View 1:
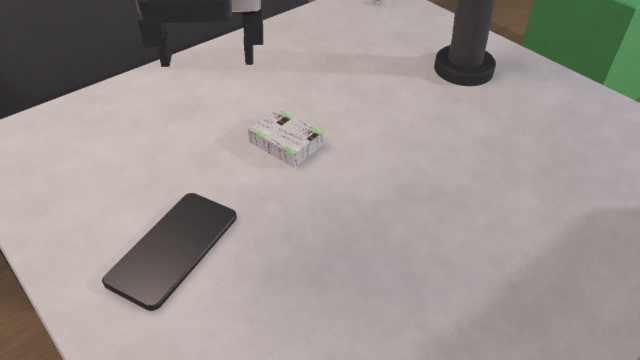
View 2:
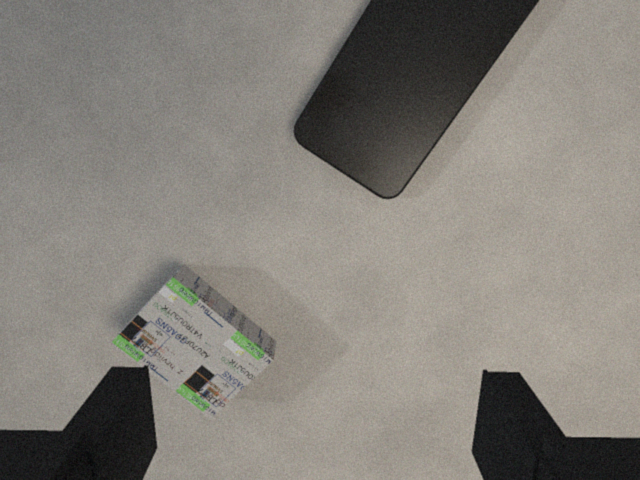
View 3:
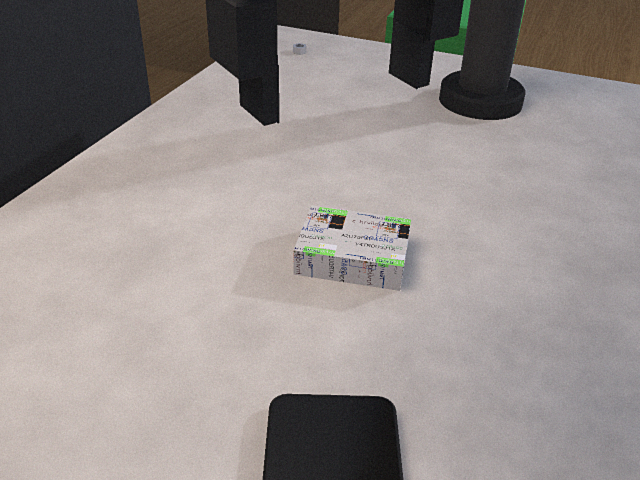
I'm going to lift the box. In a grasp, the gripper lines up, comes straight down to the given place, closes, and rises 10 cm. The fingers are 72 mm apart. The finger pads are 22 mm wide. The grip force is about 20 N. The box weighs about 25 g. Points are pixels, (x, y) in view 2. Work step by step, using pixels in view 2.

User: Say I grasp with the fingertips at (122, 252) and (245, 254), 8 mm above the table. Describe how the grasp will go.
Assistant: Way in: clear.
The fingers overlap it by 14 mm from their tips.
They only catch its edge, so the first finger pushes it aside.
Answer: A finger catches its edge, and pushes it aside.
